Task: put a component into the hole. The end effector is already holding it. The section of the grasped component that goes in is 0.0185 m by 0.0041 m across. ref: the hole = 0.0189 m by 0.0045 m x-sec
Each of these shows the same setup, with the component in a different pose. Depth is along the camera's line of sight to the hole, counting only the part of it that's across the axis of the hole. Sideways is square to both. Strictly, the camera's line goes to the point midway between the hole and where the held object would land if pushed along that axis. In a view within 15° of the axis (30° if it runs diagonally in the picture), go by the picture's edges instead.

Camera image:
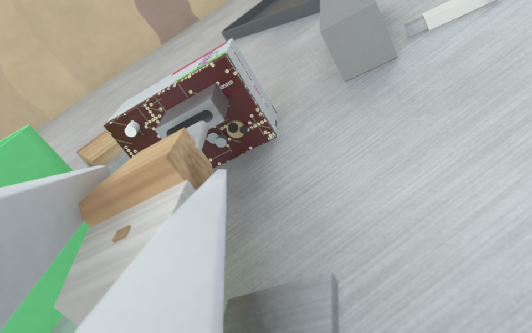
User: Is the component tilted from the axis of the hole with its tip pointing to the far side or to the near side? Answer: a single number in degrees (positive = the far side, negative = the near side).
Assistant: 0.0
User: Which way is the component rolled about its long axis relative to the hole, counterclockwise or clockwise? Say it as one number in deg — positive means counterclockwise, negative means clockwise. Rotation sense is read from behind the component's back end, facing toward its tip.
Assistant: 0.0
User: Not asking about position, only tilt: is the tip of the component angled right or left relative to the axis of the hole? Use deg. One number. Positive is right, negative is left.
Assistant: 0.0
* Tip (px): [185, 135]
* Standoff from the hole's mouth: 7.8 mm

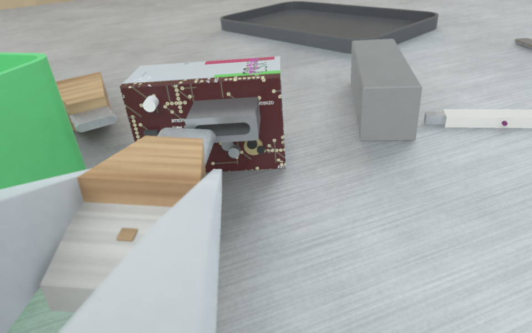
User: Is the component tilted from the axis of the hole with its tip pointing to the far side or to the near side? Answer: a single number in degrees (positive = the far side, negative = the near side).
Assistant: -2.4
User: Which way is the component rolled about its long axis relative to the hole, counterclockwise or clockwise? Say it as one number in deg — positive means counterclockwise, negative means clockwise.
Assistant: -5.7
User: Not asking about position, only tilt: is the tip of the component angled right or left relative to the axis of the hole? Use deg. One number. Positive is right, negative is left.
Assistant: 1.5
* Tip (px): [188, 133]
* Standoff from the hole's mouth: 1.2 mm

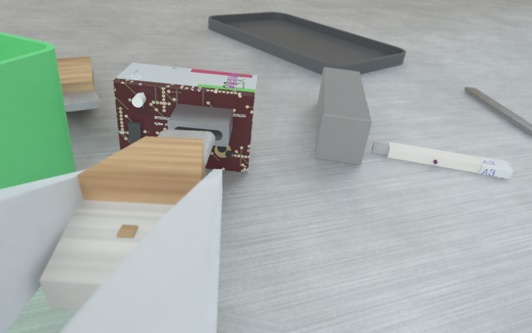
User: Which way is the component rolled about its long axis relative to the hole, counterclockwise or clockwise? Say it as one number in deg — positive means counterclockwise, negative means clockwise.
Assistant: 4.3
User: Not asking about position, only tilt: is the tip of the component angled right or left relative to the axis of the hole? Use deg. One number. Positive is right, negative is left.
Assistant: 1.9
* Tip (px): [188, 135]
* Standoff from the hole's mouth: 20.5 mm

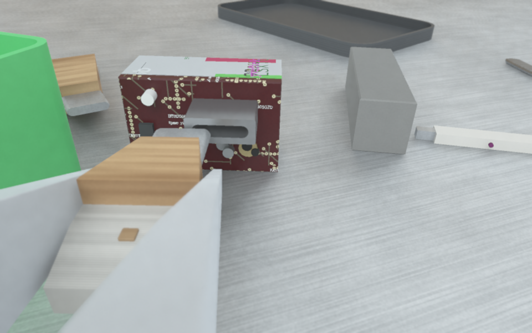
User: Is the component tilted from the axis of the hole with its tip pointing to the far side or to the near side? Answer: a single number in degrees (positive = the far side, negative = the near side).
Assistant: 0.0
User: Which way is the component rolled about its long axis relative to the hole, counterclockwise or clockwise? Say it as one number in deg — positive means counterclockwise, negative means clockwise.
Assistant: 1.0
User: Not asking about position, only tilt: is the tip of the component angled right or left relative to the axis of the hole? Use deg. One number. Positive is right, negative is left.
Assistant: 0.0
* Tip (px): [183, 133]
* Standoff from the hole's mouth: 1.0 mm

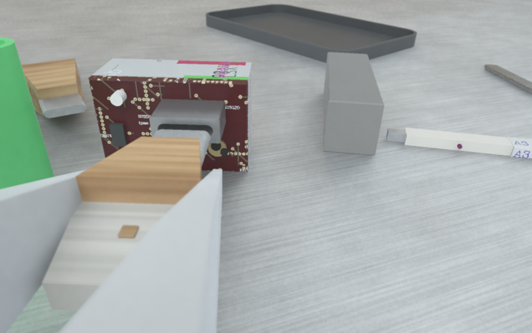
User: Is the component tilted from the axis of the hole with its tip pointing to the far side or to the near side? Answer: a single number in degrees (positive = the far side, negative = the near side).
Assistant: 0.0
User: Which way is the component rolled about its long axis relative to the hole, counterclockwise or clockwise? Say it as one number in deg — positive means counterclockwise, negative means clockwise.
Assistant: 0.0
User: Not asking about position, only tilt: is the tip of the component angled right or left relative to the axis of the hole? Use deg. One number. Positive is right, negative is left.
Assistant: 0.0
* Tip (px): [183, 135]
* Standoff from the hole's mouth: 3.8 mm
